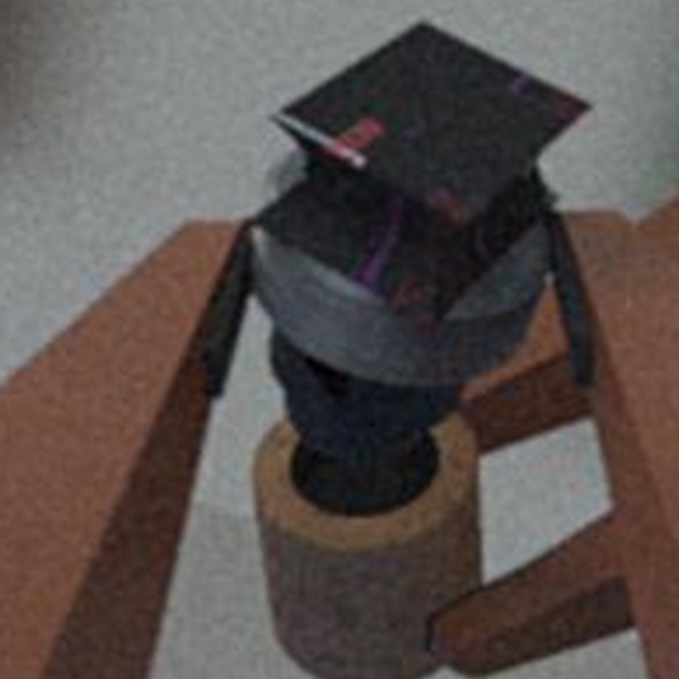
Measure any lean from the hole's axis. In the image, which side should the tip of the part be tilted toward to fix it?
Right
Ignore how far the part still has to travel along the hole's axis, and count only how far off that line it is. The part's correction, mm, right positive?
0.8 mm
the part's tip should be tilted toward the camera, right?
yes
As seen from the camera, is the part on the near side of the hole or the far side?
near
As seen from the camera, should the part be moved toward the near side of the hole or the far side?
far
